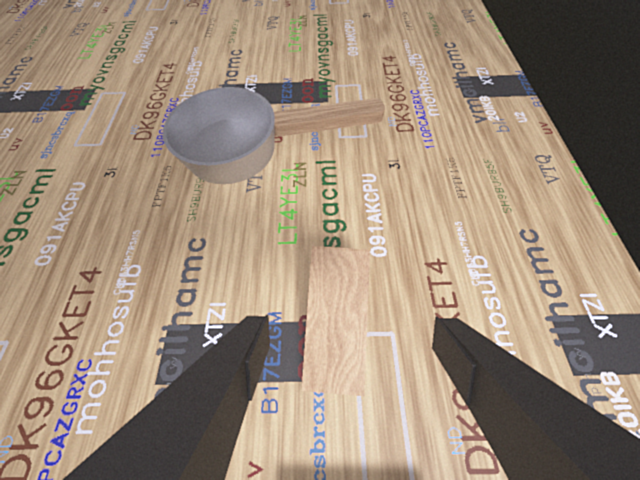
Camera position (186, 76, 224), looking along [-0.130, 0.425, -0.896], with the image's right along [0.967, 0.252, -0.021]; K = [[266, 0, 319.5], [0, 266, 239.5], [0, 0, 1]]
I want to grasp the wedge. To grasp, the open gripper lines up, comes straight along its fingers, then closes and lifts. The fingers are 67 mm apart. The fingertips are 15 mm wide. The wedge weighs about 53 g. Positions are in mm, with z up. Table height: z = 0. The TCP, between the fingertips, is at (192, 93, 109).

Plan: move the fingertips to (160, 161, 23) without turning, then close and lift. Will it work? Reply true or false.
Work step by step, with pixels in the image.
Open fingertips: (280, 251) and (361, 251)
Their height above the table: 23 mm
Way in: a finger hits the wedge at (365, 266).
Answer: false
